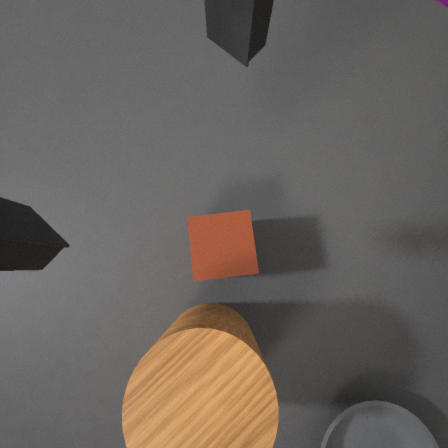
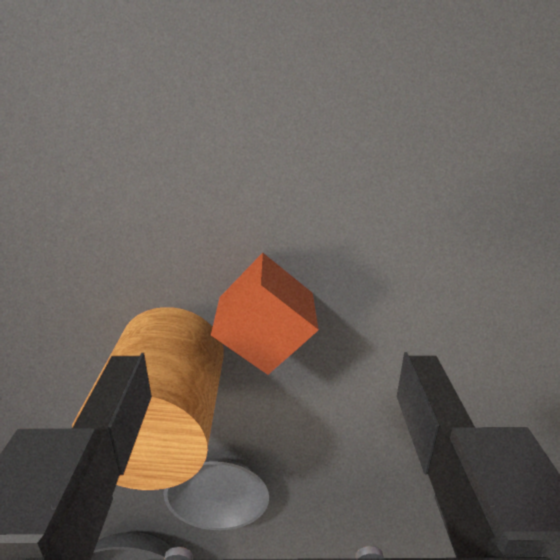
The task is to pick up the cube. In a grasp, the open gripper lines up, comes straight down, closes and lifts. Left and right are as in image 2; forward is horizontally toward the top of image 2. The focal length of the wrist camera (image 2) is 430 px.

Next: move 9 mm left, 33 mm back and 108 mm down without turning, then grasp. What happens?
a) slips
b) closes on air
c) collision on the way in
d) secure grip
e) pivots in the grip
d
